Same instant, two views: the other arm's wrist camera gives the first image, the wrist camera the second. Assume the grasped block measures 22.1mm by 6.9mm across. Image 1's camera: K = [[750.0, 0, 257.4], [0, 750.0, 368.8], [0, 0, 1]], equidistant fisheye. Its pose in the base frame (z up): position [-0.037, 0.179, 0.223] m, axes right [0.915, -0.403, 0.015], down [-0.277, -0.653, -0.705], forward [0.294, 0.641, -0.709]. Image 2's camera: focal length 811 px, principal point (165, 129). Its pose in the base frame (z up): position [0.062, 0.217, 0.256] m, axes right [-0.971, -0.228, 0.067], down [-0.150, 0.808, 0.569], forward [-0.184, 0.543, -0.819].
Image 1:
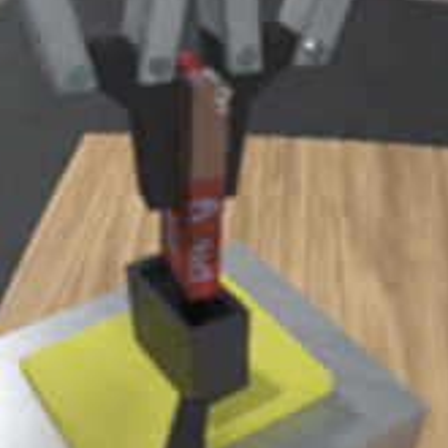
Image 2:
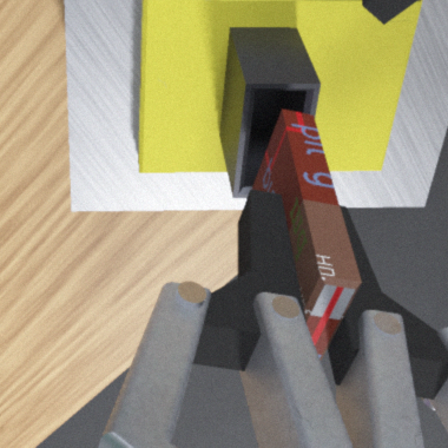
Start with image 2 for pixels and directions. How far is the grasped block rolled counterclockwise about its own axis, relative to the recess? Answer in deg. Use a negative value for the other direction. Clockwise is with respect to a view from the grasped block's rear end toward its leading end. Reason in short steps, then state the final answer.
Across its leading end, its midline runs from (269, 149) to (292, 153)
Matched to the recess, that would run from (269, 151) to (292, 152)
So it's rolled about 11° clockwise
=> -11
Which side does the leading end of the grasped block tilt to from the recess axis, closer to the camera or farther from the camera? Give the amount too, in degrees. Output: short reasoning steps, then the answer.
If it were straight, the grasped block would be seen about 38° from end-on
It's seen about 37° from end-on
Its rear end leans 38 - 37 = 1° closer to the camera, so its leading end points farther from the camera
=> Farther, 1°
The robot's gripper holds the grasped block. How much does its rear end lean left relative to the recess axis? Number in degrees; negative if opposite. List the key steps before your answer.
Leading end at (280, 151)
30 mm back along its center line: (301, 247)
If it were straight, that would be at (310, 247)
The difference has a component of 9.0 px left
At about 5.46 px/mm, that's 9.0 / 5.46 = 1.6 mm
Its rear end leans asin(1.6 / 30) = 3° that way, so its leading end points right
=> 3
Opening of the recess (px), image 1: (184, 286)
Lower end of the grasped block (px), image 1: (188, 271)
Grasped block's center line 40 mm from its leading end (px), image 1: (190, 110)
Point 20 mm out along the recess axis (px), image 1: (180, 215)
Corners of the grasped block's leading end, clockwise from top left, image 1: (163, 249), (183, 245), (214, 294), (192, 299)
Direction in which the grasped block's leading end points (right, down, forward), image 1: [-0.06, 0.73, 0.68]
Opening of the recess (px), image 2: (274, 143)
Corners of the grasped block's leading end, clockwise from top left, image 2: (284, 111), (307, 115), (277, 189), (255, 185)
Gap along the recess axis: 5.8 mm
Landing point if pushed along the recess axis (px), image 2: (276, 136)
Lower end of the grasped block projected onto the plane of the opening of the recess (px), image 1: (189, 290)
